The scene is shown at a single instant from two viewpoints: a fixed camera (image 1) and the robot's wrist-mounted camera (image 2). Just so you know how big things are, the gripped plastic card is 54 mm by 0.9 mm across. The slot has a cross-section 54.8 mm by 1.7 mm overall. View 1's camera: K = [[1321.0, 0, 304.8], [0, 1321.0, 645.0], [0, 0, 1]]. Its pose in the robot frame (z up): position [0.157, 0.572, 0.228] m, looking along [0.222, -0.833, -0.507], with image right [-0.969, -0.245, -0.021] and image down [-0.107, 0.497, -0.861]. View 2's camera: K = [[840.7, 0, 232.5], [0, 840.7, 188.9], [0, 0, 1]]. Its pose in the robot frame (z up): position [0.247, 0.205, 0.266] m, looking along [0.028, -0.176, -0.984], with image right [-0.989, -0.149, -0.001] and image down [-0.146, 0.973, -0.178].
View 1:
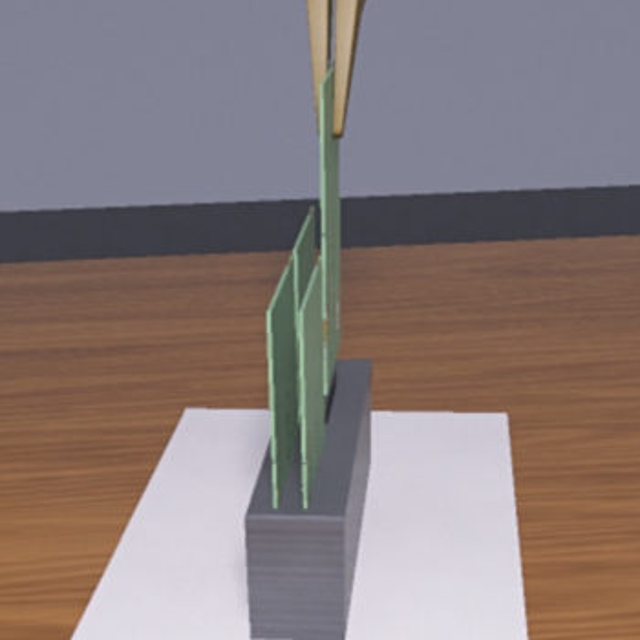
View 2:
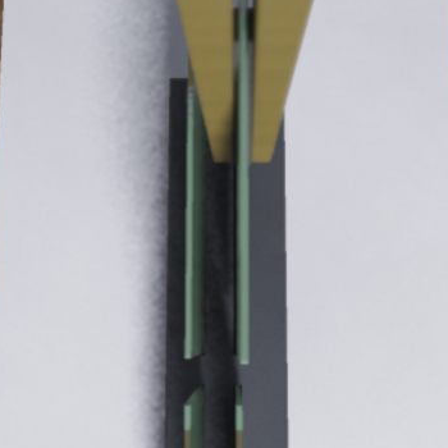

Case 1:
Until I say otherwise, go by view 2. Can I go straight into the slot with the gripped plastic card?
Yes. It's lined up and straight, so push it straight in.
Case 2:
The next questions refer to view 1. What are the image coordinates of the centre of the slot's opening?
(332, 392)
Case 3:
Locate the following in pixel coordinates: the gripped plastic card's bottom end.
(332, 366)
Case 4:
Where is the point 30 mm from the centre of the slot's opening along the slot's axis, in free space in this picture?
(331, 298)
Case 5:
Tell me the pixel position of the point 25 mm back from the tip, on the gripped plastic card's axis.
(331, 287)
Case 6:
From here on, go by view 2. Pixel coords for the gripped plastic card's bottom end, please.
(238, 222)
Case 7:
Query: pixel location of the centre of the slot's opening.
(237, 227)
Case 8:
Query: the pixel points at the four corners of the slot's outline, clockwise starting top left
(233, 109), (241, 109), (241, 351), (233, 351)
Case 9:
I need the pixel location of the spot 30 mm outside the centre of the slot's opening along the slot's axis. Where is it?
(238, 205)
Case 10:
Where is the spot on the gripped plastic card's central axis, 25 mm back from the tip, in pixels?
(239, 202)
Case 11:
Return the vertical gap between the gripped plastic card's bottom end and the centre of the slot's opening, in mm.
9
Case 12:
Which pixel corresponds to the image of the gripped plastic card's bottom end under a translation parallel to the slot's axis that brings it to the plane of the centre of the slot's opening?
(238, 227)
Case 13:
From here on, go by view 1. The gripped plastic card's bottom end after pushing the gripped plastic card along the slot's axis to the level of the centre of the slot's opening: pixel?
(333, 392)
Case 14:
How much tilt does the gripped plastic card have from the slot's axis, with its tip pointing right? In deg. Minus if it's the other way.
0
